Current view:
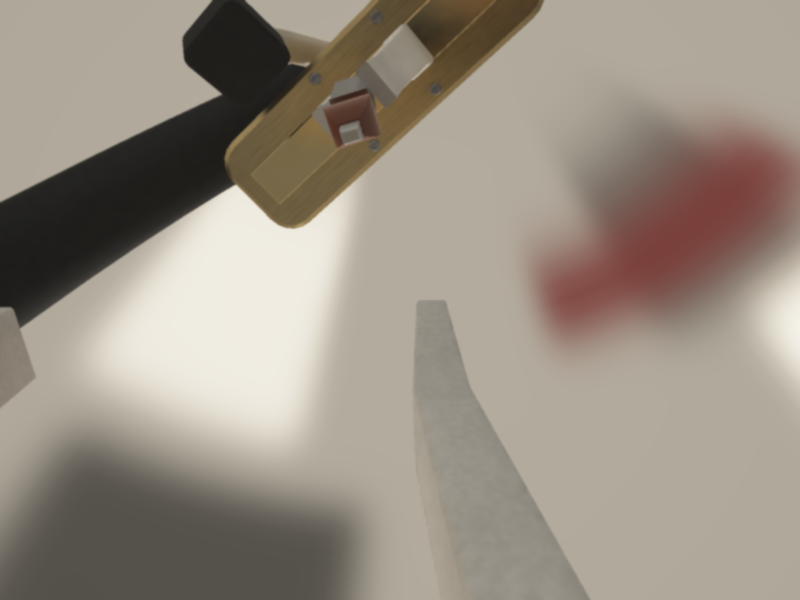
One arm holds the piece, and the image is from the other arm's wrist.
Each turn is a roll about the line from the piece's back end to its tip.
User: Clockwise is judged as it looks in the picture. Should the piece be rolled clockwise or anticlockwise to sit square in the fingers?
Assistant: Anticlockwise

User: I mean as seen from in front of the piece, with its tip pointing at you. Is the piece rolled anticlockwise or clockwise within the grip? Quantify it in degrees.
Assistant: 26° clockwise

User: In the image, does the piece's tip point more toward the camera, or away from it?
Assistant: Toward

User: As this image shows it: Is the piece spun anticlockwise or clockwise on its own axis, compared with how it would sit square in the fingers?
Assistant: Clockwise
